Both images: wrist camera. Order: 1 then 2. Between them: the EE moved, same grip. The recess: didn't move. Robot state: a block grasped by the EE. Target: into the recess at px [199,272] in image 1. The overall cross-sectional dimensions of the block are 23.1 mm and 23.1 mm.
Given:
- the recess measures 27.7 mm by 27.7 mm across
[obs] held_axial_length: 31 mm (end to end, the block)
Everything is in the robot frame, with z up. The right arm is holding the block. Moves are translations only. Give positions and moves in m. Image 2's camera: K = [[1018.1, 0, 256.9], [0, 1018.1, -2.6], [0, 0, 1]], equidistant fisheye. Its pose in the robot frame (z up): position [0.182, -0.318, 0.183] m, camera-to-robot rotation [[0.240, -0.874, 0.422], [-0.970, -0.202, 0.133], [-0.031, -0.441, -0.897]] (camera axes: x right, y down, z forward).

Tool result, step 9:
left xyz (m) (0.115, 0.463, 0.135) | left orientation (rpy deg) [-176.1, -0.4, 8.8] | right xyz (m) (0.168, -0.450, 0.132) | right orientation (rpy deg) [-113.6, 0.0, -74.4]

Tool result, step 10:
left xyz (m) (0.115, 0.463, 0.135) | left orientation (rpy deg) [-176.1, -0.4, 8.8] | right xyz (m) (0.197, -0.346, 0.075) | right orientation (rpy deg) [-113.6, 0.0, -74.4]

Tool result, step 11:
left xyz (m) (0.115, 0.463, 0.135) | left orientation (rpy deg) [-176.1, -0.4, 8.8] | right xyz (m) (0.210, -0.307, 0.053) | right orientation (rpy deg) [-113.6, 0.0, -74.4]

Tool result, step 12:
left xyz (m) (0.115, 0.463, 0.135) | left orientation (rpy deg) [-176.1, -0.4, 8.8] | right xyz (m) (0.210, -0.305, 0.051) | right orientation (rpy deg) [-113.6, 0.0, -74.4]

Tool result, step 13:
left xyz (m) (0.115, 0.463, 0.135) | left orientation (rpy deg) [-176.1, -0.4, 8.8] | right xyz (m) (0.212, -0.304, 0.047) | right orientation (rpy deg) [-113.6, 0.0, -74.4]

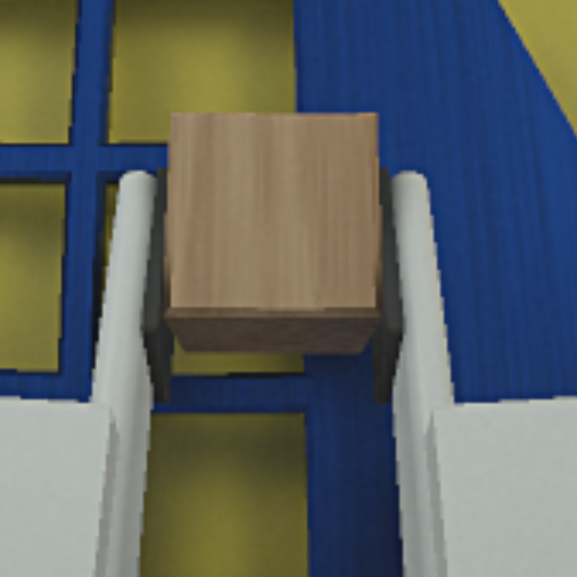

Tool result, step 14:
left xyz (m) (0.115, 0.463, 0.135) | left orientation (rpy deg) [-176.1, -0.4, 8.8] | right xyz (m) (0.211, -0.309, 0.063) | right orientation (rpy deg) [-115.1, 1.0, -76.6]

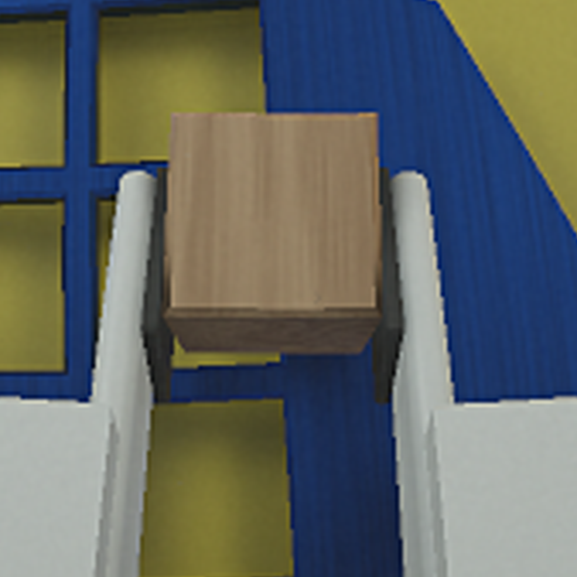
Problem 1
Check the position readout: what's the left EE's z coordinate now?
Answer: 0.135 m
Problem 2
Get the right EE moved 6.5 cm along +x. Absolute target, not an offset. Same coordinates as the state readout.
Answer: (0.276, -0.309, 0.063)
